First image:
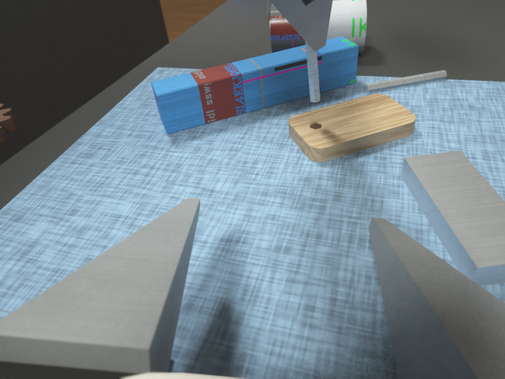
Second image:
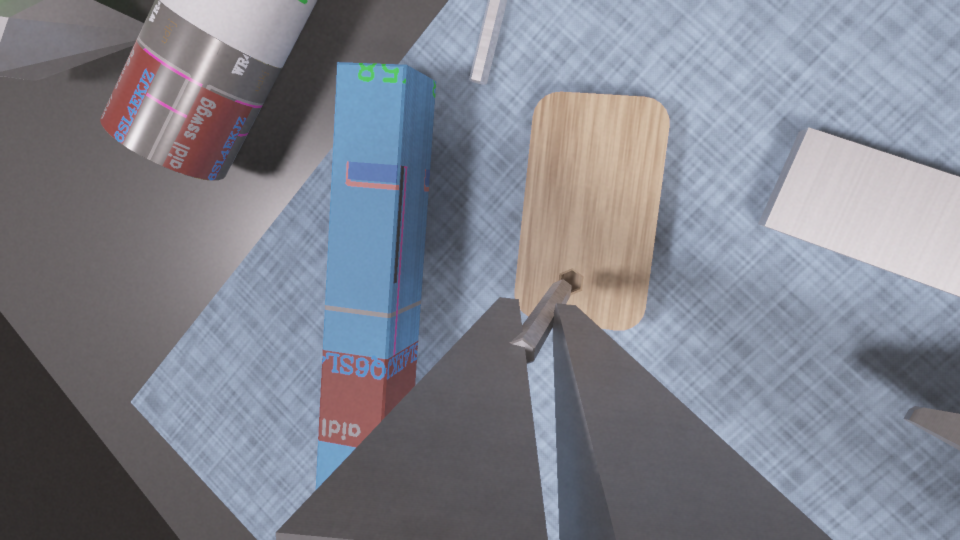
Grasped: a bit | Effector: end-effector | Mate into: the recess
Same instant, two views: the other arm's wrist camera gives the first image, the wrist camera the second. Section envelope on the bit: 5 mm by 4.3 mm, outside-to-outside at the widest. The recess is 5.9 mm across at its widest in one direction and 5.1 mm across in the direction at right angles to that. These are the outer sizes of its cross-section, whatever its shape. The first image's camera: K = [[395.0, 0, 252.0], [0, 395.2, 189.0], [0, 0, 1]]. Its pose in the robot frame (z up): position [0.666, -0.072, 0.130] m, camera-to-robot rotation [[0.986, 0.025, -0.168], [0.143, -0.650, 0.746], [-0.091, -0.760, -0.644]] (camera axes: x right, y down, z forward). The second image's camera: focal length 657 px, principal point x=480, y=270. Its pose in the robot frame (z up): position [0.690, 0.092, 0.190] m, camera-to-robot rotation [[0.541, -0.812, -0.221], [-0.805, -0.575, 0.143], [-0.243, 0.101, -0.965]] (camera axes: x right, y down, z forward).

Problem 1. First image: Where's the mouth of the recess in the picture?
x=315, y=125
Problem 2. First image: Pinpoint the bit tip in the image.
x=315, y=100
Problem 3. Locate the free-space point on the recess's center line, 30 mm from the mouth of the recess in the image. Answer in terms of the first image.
x=316, y=65
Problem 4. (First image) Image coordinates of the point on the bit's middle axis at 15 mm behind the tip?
x=313, y=69
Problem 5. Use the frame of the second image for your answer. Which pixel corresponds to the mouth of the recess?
x=570, y=282
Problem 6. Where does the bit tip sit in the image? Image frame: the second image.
x=561, y=289
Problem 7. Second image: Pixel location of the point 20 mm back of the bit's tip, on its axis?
x=548, y=310
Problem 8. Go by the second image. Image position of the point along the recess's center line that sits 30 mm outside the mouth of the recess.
x=554, y=299
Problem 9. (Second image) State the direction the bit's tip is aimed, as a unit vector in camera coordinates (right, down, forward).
[0.26, -0.18, 0.95]
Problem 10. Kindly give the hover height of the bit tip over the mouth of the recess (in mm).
13
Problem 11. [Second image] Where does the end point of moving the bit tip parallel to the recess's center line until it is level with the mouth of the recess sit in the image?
x=568, y=282
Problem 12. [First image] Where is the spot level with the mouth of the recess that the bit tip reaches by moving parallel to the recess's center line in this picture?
x=315, y=125
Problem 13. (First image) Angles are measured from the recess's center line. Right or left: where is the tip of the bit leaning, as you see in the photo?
right
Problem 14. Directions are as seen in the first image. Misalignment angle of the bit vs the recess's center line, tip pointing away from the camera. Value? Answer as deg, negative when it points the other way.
2
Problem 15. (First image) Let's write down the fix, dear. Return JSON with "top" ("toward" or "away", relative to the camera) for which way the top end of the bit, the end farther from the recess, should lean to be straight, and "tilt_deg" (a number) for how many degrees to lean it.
{"top": "away", "tilt_deg": 2}
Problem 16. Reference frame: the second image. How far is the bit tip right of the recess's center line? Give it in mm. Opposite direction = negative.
-1
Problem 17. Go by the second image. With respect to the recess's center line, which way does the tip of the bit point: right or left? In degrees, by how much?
1 degree right
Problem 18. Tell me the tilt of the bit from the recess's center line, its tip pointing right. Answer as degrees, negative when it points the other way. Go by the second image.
1
